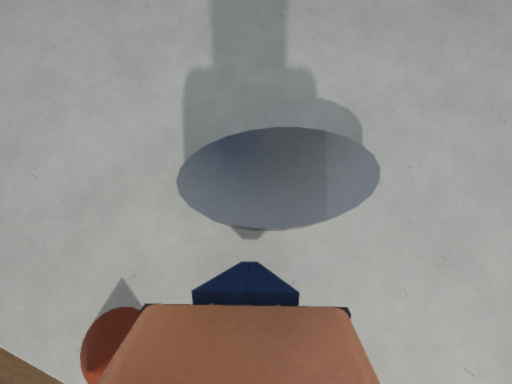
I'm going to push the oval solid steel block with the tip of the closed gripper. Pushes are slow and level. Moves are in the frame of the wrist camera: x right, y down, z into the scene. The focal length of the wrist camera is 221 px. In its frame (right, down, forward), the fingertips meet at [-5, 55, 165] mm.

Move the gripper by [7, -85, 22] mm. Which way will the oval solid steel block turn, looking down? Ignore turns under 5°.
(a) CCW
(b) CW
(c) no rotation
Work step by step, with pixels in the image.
The push goes from [249, 265] to [258, 156].
In the image, it goes mostly up.
The center of mass is at [276, 180].
The push's line passes left of the center of mass.
Pushing up, left of the center of mass, turns it clockwise.
Answer: b

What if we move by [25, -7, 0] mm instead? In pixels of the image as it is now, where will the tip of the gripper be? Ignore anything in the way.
[282, 255]
